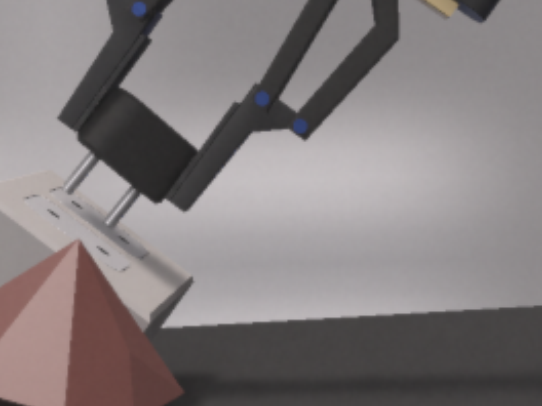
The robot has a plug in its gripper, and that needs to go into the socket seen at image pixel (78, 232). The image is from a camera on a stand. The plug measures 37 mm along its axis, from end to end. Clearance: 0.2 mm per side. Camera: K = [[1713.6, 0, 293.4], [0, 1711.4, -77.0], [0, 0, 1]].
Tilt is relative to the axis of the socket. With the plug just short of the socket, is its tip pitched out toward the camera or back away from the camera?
Out toward the camera
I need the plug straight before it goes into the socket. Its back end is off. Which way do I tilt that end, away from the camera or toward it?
Toward the camera.
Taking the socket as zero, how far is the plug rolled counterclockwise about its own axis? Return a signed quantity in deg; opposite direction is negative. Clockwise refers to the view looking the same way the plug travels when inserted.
+29
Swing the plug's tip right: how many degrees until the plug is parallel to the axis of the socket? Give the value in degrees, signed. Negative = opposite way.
+3
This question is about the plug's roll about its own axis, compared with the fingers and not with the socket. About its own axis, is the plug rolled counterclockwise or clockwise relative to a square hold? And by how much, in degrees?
Counterclockwise, 28°
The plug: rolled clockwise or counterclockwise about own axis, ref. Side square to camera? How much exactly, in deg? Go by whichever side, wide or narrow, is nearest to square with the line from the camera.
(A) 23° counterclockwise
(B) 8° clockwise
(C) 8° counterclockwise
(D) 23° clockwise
A
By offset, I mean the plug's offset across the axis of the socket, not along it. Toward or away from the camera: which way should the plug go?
Toward the camera
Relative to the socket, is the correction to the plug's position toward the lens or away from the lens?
Toward the lens
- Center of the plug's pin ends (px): (86, 209)
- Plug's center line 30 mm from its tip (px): (145, 136)
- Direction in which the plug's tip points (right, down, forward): [-0.62, 0.76, -0.20]
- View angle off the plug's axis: 90°
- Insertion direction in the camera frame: [-0.58, 0.81, -0.04]
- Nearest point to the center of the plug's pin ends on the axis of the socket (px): (81, 228)
